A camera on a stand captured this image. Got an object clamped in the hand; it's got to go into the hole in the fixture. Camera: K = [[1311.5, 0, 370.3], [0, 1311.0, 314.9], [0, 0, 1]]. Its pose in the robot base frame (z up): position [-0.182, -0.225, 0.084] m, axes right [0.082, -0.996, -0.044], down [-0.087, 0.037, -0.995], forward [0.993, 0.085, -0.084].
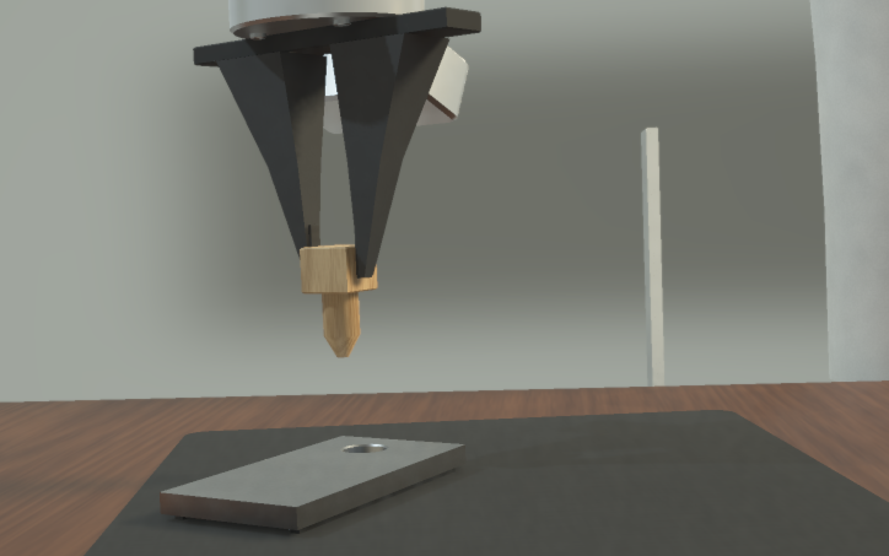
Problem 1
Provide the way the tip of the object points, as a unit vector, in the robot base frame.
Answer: [0.00, 0.00, -1.00]
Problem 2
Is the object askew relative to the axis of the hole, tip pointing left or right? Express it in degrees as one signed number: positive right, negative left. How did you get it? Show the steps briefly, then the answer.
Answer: Tip at [342, 356]
30 mm back along its center line: [338, 261]
If it were straight, that would be at [338, 261]
The difference has a component of 0.0 px left
At about 3.2 px/mm, that's 0.0 / 3.2 = 0.0 mm
Its tail end leans asin(0.0 / 30) = 0° that way
Answer: 0
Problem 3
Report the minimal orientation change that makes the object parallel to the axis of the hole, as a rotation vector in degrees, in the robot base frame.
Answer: [0, 0, 0]
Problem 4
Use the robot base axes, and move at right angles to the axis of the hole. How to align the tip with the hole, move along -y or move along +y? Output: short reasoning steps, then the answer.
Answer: Move right ≈ 5.5 mm, along [0.10, -0.99, 0.00]
Move to the far side ≈ -2.3 mm, along [0.99, 0.10, 0.00]
y: 5.5 × -0.99 + -2.3 × 0.1 = -5.7 mm
Answer: -y
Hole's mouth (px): [364, 448]
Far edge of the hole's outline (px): [364, 444]
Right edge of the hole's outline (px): [386, 447]
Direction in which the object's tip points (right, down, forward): [0.04, 1.00, 0.08]
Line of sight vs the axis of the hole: 79°
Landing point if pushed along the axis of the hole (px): [347, 447]
